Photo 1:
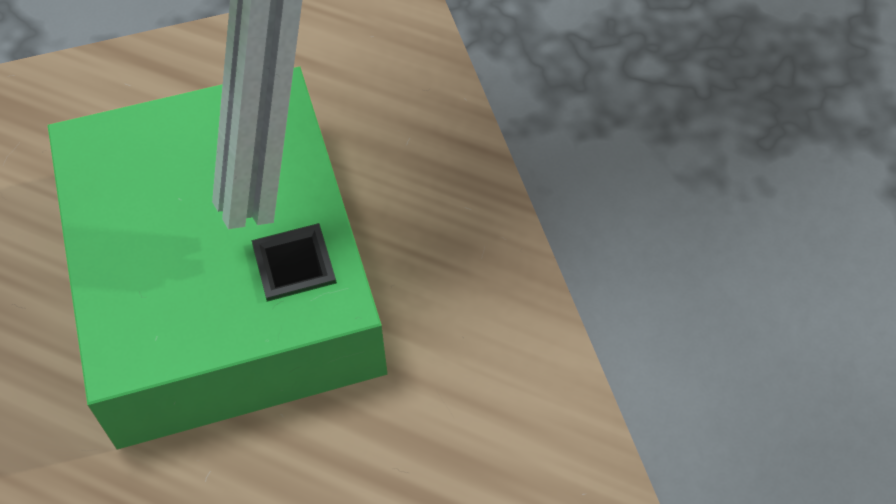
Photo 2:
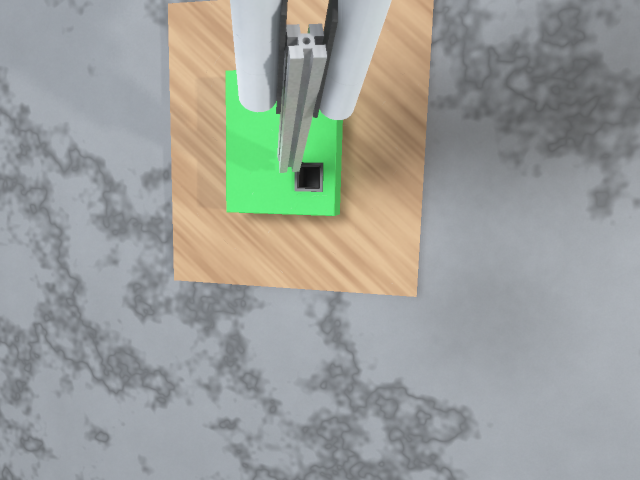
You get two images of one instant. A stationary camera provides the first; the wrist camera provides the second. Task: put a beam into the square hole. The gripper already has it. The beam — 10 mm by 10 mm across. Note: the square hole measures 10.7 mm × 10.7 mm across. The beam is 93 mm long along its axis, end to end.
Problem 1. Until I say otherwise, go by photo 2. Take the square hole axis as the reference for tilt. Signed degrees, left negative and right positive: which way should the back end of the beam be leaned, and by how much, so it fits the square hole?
-17.7°
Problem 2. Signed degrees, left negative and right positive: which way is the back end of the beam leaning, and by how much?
+17.7°
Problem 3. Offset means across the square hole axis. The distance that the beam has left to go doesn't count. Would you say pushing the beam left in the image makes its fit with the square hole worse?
Yes
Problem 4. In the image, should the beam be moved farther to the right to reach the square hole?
Yes
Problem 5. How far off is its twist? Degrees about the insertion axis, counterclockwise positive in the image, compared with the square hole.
+9.6
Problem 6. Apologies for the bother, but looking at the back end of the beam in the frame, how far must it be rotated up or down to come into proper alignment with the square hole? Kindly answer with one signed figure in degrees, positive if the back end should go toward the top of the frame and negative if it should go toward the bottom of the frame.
-15.3°
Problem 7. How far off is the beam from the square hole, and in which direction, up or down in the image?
6 mm up
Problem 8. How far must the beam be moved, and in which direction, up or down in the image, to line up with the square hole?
6 mm down
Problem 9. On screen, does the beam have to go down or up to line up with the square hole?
Down
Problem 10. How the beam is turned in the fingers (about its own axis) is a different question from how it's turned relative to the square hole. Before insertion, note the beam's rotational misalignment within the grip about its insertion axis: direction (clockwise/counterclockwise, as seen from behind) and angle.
Counterclockwise, 9.8°
